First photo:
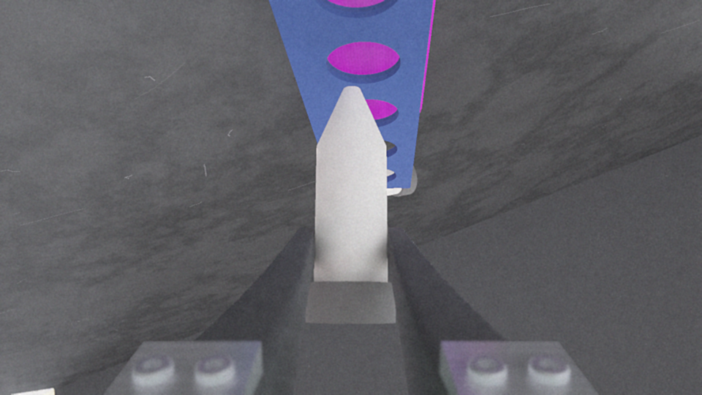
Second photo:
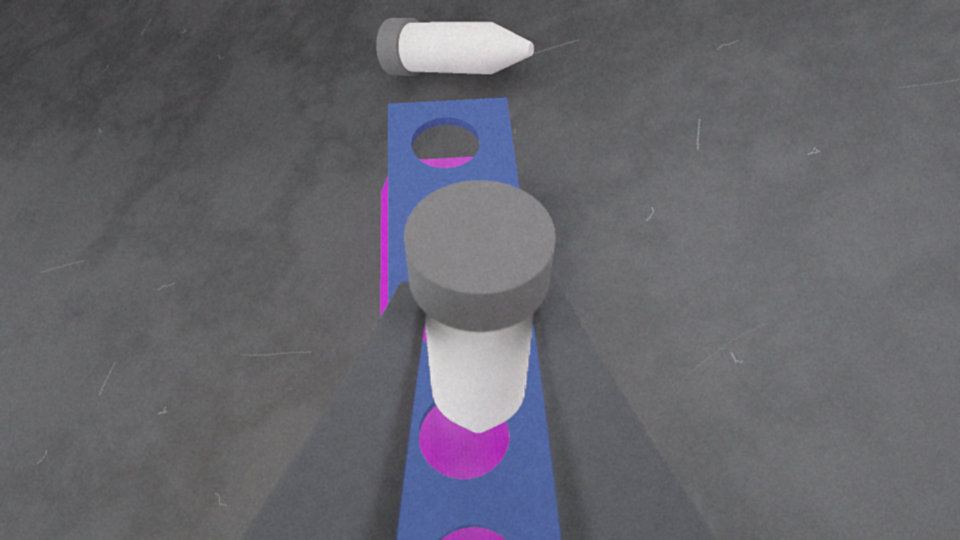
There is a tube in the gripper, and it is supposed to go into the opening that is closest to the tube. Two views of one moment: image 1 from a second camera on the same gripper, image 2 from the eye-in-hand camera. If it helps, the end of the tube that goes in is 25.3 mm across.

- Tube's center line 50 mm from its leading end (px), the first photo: (351, 221)
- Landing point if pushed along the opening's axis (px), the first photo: (351, 62)
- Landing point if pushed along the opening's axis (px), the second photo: (478, 436)
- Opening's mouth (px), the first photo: (363, 64)
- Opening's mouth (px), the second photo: (464, 433)
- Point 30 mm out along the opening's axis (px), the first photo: (364, 135)
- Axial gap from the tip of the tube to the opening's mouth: 11.7 mm
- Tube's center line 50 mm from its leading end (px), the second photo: (479, 329)

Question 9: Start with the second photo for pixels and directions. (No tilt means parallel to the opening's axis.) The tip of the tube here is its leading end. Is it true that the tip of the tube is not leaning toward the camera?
No

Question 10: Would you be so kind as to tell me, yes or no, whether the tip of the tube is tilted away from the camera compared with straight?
No
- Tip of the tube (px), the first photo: (351, 89)
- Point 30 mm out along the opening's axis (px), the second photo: (462, 394)
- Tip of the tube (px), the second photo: (478, 422)

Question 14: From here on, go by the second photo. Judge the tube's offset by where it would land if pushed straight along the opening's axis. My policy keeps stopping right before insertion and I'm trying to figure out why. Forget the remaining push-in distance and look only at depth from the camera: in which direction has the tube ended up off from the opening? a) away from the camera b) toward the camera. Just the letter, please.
b

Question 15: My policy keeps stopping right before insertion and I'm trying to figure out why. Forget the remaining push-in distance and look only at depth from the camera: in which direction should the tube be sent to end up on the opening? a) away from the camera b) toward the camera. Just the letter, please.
a

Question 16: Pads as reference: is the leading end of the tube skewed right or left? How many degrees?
Left, 0.3°
